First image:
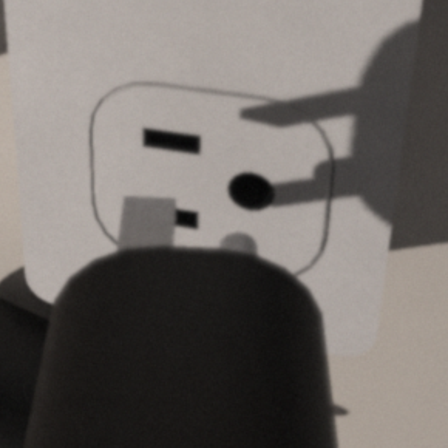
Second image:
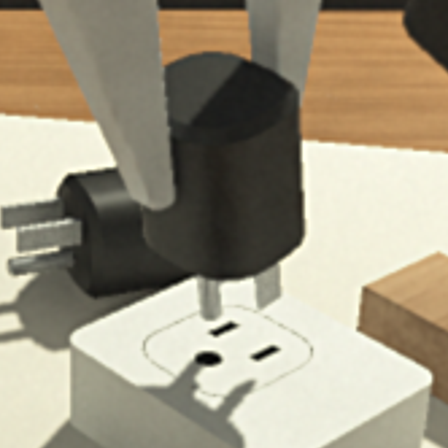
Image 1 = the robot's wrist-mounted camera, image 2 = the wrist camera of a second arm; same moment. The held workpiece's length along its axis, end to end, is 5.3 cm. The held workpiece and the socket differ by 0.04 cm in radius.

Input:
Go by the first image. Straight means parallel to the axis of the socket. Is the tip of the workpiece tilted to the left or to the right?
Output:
The tip is tilted to the left.
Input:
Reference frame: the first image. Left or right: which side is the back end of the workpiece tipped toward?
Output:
Right
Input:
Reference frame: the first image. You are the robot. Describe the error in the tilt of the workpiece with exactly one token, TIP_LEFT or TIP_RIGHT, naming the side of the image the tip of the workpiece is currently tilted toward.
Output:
TIP_LEFT
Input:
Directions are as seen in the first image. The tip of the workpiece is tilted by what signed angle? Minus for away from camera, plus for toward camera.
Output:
-3°
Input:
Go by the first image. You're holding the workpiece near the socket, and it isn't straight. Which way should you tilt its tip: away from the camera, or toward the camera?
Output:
toward
